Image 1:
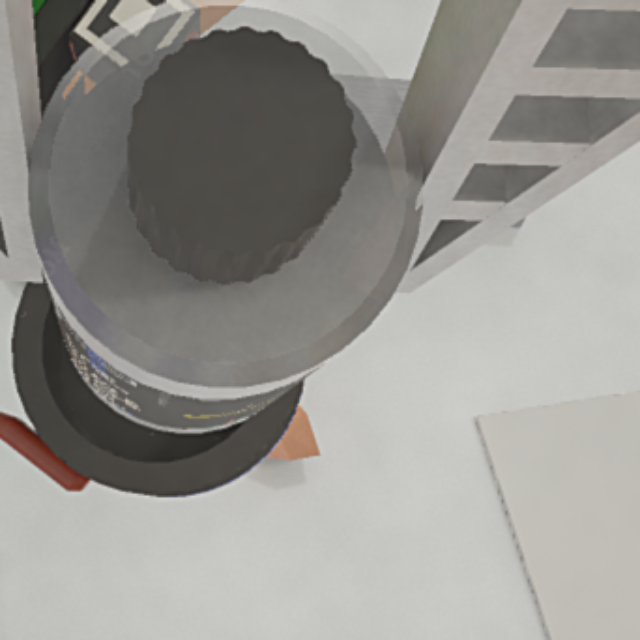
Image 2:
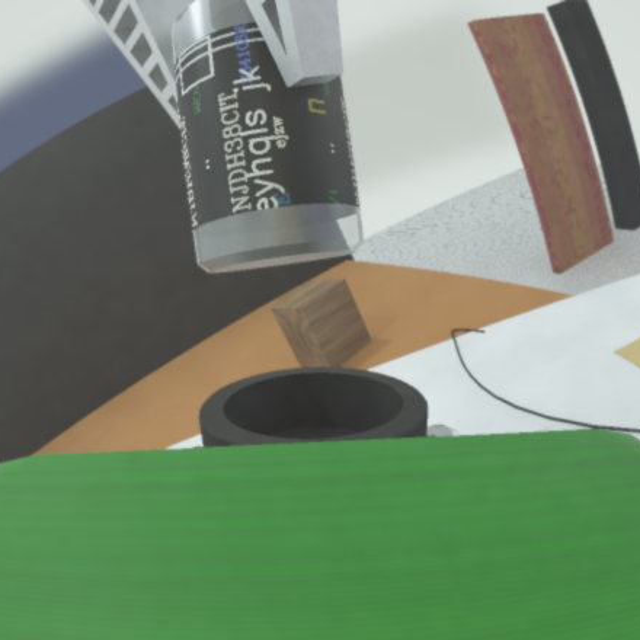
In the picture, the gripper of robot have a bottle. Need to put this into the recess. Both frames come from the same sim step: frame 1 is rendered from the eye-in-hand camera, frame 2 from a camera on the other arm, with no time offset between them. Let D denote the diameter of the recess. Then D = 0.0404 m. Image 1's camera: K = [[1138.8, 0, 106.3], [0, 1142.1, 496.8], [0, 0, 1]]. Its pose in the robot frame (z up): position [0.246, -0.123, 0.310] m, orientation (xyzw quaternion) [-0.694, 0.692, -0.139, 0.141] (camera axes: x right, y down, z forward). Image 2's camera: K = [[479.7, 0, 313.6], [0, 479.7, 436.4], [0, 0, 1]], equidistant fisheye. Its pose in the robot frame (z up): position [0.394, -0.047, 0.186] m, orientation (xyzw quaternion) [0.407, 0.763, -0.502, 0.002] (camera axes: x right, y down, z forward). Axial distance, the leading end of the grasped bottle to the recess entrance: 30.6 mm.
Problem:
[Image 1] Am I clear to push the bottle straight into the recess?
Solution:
Not yet. Tilt the bottle's back end 9° left, pivoting on its leading end. Shift the bottle 8.1 mm left. Then guide it straight in.
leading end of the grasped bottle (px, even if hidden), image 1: (186, 307)
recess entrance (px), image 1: (156, 345)
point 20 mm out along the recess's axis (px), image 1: (140, 326)
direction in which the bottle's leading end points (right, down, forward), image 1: [0.01, 0.02, 1.00]
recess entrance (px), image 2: (313, 400)
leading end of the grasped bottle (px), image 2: (282, 261)
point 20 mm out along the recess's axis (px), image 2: (309, 312)
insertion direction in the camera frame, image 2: [0.03, 0.90, 0.43]
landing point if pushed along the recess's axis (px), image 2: (289, 391)
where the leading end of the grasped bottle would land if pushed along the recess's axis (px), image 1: (203, 340)

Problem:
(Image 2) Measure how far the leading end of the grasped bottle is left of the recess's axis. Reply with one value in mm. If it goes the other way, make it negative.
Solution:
5.4

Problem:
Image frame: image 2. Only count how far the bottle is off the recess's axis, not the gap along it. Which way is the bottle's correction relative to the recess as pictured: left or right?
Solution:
Right
